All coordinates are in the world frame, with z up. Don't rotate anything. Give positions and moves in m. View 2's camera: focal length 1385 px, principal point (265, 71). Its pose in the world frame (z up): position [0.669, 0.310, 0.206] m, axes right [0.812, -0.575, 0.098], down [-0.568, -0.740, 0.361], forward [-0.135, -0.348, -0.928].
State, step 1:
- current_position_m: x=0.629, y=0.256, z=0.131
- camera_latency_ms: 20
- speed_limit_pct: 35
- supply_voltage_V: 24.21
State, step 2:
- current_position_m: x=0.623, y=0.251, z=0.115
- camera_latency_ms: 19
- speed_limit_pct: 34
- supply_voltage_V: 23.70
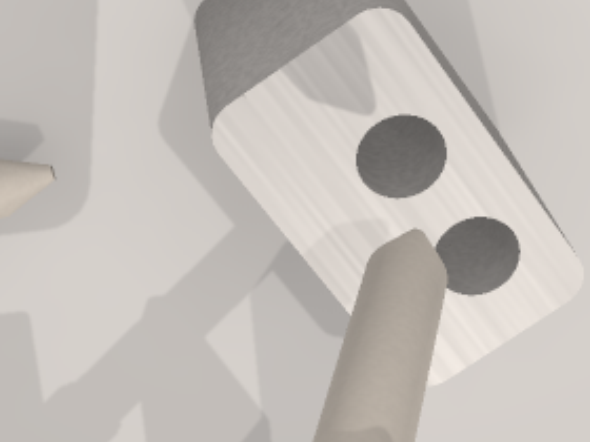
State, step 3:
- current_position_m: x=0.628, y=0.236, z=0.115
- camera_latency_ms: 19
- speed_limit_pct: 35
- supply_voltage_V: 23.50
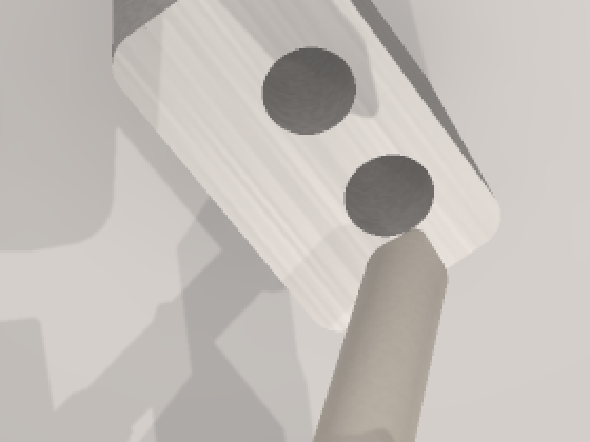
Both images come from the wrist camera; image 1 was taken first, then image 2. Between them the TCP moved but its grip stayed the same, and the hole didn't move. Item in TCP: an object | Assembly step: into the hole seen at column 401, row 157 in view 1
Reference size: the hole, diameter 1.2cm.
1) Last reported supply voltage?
23.50 V
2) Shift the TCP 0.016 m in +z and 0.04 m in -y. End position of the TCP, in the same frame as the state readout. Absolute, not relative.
x=0.628, y=0.196, z=0.131
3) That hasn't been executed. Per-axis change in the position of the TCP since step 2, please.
x=0.005, y=-0.015, z=0.000
